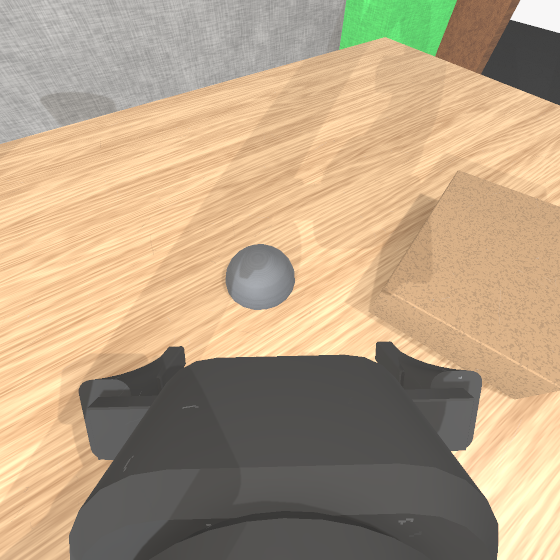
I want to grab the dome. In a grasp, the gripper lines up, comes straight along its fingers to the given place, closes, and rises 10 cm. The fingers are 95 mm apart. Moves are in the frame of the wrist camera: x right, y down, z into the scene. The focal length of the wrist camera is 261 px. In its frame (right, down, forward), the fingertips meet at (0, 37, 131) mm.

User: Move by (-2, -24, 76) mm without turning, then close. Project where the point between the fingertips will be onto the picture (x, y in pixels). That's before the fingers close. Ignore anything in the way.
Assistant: (277, 296)

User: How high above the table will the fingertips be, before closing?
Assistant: 9 mm

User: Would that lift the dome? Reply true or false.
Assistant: false

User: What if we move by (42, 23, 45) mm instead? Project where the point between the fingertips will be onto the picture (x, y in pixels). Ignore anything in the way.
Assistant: (342, 367)

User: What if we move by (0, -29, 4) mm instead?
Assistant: (280, 295)
